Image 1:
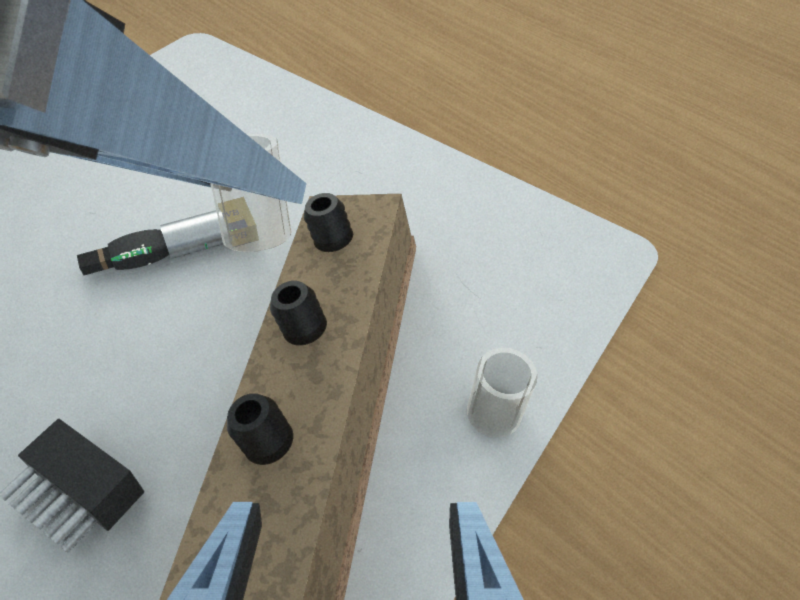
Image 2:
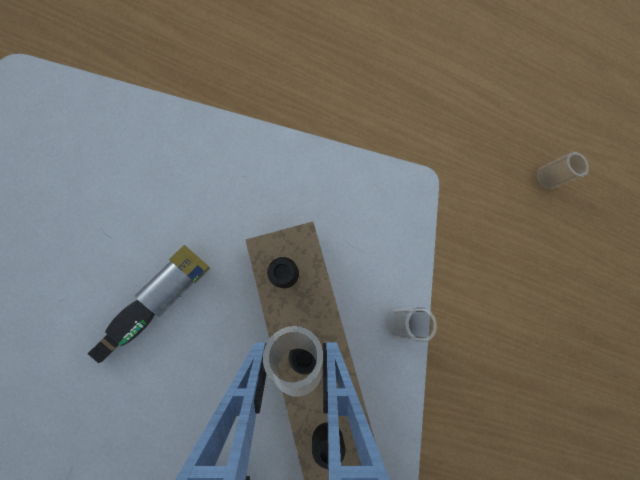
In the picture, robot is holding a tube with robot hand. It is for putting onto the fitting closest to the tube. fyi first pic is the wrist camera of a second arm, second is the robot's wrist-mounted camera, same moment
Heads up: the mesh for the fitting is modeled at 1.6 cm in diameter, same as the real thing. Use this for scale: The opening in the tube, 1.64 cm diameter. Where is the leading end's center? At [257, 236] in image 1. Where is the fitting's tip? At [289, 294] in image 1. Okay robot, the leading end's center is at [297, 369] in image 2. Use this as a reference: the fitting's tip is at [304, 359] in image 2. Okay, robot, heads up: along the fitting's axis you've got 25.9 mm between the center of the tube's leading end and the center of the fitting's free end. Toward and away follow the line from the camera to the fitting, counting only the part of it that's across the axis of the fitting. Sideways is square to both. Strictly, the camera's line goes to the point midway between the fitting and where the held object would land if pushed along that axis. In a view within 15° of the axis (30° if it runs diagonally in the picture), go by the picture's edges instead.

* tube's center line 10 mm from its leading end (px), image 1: [251, 205]
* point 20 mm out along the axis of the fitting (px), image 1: [268, 252]
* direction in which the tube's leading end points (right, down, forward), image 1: [0.05, 0.85, 0.52]
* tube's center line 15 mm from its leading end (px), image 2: [295, 362]
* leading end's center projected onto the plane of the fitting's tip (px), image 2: [300, 358]
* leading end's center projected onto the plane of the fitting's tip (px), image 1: [284, 292]
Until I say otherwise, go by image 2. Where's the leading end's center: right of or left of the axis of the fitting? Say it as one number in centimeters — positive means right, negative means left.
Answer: -0.2
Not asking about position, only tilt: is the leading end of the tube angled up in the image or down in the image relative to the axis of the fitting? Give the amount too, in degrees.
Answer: 19.5° down
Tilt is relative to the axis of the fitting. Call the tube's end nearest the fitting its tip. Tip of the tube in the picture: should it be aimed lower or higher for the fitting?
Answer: higher
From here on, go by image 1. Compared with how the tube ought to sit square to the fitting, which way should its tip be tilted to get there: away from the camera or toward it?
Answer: Away from the camera
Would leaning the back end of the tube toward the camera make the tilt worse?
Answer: No
